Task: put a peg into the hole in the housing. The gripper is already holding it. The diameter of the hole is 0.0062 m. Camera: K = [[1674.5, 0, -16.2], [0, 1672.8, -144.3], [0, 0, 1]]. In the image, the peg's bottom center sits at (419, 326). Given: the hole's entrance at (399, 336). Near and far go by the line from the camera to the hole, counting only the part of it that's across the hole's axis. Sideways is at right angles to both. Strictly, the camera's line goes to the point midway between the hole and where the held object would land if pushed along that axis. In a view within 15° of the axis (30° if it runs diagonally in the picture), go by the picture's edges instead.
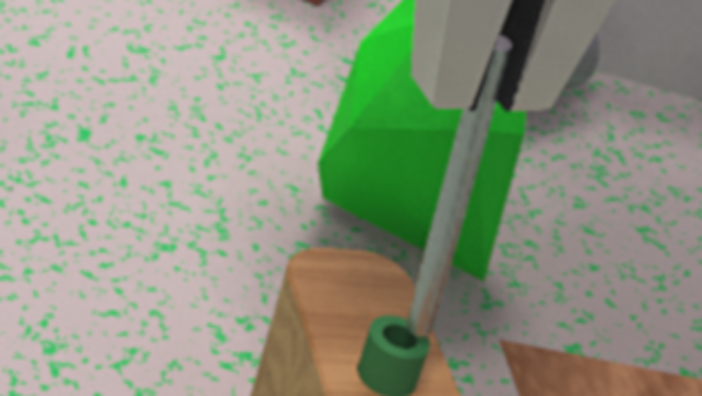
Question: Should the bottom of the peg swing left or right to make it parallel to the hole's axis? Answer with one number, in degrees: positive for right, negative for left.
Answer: -2
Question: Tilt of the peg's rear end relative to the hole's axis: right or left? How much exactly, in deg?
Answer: 2° left
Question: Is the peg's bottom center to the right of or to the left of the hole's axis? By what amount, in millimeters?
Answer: 2.5 mm right
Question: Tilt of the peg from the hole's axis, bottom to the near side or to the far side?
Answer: Far side
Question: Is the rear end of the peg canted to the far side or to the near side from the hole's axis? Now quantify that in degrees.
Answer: 3° to the near side
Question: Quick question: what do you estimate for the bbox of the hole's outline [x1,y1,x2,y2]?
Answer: [382, 324, 417, 349]
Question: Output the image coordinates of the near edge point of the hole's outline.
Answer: (396, 347)
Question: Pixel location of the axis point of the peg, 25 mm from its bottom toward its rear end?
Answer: (449, 216)
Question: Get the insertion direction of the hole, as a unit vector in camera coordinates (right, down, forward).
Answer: [-0.14, 0.88, 0.45]
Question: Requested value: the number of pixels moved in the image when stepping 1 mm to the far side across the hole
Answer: 3.6
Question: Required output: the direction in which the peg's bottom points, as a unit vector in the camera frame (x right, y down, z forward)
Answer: [-0.08, 0.88, 0.47]
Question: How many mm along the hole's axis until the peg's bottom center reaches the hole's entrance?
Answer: 2.8 mm
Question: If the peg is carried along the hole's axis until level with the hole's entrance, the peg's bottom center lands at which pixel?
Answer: (415, 338)
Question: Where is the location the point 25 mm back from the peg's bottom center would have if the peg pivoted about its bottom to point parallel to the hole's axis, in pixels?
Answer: (456, 214)
